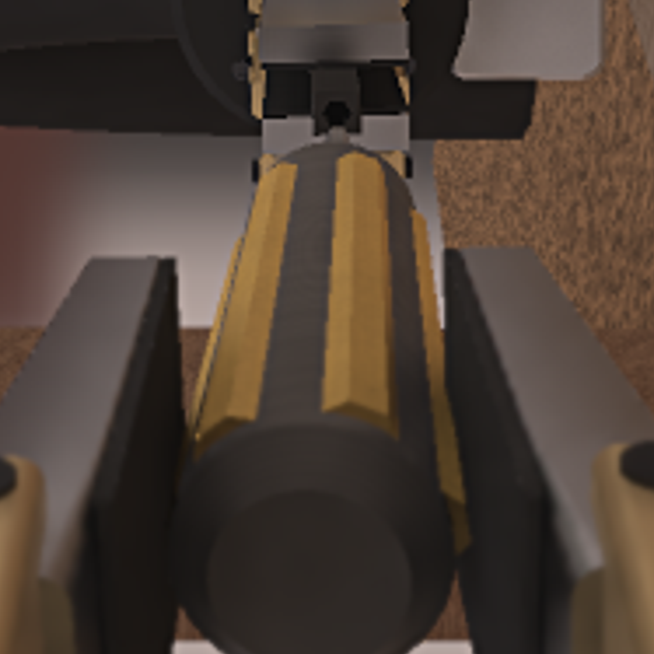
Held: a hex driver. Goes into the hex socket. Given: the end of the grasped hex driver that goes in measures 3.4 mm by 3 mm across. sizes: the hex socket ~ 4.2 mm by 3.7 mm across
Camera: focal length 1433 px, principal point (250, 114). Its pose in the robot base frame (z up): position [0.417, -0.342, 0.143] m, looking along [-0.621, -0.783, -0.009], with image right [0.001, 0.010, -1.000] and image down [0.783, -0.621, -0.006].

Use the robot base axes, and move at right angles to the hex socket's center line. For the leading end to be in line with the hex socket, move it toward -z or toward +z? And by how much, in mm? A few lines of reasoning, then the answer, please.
Move to the right ≈ 0.1 mm, along [0.02, 0.03, -1.00]
Move toward the bottom of the picture ≈ -1.6 mm, along [0.63, -0.78, -0.01]
z: 0.1 × -1.0 + -1.6 × -0.01 = -0.1 mm
So: 0.1 mm -z
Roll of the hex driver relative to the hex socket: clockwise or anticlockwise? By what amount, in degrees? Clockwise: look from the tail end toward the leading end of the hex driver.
Hard to tell from this view: probably between 19 degrees clockwise and 16 degrees anticlockwise. I'd look again from closer, or from another side.
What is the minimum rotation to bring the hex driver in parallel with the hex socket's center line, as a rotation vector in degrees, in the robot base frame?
[-2, 2, 1]
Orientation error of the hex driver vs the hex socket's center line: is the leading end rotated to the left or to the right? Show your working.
Leading end at (338, 138)
50 mm back along its center line: (330, 258)
If it were straight, that would be at (352, 248)
The difference has a component of 21.7 px to the left
At about 9.5 px/mm, that's 21.7 / 9.5 = 2.3 mm
Its tail end leans asin(2.3 / 50) = 3° that way, so its leading end points to the right
So: right
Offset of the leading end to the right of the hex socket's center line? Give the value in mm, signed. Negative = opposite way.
-0.1
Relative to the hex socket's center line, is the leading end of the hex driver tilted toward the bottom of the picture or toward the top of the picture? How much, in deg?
1 degree up
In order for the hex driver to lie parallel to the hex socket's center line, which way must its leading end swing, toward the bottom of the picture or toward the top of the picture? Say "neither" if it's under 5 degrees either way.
neither
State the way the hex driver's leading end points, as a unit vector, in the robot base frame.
[-0.79, -0.61, -0.08]
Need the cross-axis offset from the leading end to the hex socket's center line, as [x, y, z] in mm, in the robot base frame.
[-1.0, 1.2, 0.0]
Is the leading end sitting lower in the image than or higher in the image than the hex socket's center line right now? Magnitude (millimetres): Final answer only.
1.6 mm lower
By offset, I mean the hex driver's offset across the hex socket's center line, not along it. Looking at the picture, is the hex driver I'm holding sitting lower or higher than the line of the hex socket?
lower
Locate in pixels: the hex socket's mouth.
(336, 113)
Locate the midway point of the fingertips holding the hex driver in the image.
(313, 391)
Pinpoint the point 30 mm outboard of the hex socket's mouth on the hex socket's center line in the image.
(343, 165)
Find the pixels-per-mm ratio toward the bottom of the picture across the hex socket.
6.7
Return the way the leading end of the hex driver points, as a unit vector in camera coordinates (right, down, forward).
[0.08, -0.24, 0.97]
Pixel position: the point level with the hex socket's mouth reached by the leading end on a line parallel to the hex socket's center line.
(336, 124)
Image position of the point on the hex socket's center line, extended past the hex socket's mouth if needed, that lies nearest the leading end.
(338, 127)
